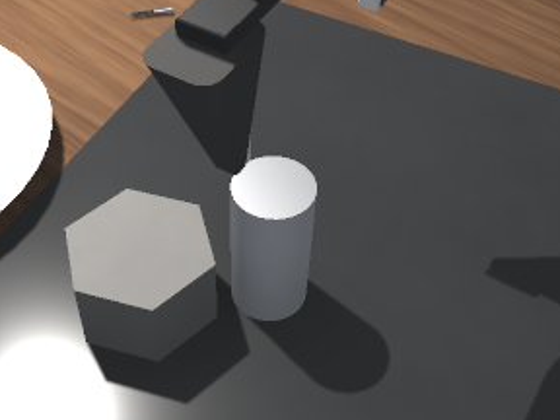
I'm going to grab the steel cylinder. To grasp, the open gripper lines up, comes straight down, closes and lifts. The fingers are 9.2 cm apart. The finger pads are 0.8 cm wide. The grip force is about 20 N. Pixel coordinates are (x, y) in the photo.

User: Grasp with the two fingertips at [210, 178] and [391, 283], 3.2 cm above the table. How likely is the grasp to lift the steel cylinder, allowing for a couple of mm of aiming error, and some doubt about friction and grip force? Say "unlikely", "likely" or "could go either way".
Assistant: could go either way
